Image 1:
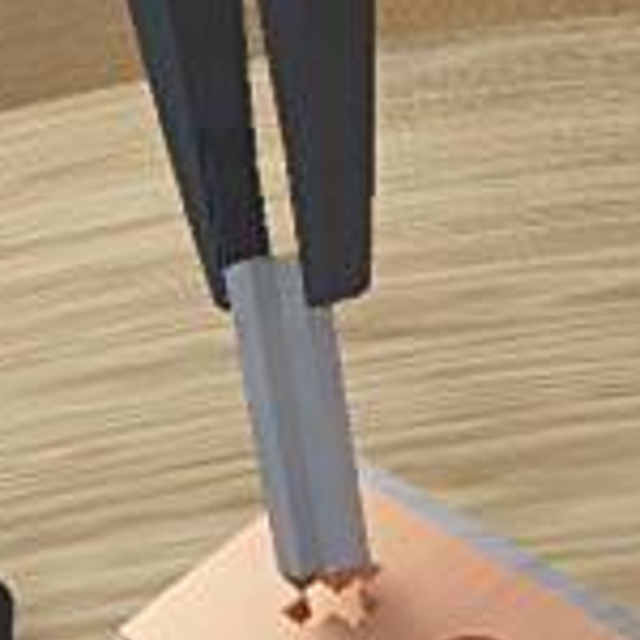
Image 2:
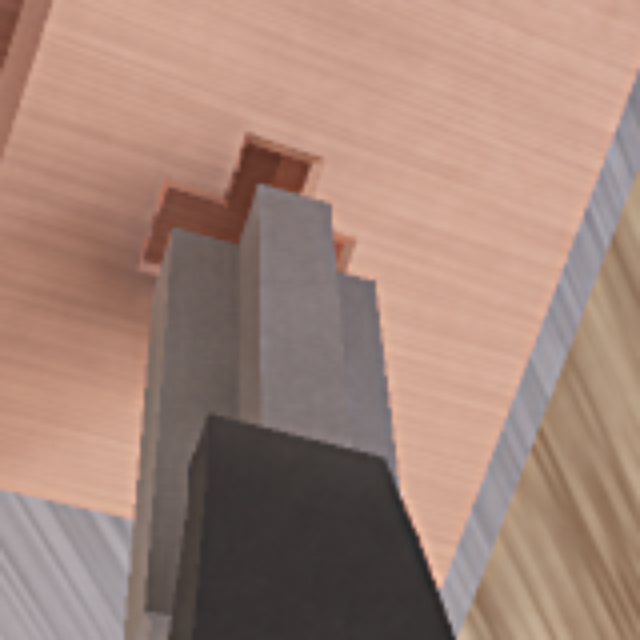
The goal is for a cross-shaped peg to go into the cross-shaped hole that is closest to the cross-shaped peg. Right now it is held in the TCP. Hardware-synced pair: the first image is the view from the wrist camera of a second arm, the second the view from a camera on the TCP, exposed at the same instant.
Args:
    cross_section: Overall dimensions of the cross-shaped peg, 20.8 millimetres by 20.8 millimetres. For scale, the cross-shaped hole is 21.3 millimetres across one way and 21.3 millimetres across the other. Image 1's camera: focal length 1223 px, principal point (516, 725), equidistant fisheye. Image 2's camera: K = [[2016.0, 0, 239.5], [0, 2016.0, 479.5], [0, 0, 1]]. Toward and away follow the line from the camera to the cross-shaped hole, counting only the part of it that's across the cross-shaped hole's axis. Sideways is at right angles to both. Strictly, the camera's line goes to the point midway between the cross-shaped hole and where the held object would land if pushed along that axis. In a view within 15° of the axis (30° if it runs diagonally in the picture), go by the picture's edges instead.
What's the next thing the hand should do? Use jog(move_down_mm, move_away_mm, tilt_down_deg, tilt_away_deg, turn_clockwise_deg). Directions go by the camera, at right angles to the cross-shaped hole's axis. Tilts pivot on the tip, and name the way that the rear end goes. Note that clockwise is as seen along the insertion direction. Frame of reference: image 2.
jog(-1.9, 0.7, -23, 15, 8)
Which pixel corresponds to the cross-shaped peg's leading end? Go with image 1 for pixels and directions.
(324, 561)
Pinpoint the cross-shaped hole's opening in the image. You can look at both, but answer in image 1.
(331, 589)
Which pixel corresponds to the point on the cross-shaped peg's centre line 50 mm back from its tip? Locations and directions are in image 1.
(286, 330)
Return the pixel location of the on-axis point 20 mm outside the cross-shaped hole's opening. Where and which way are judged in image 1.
(316, 524)
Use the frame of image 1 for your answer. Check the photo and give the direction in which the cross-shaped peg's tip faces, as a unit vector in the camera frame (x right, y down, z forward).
[0.11, 0.88, 0.46]
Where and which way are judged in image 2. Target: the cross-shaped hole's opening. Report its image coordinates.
(249, 253)
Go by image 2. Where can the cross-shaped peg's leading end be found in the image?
(264, 283)
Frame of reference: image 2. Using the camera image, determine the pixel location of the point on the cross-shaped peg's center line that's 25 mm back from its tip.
(266, 409)
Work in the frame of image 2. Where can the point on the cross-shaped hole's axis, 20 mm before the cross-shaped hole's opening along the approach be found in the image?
(336, 300)
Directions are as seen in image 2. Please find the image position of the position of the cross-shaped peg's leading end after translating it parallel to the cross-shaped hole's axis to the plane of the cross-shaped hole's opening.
(235, 267)
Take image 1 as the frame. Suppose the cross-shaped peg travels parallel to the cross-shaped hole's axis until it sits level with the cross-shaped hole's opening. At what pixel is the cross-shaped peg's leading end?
(329, 583)
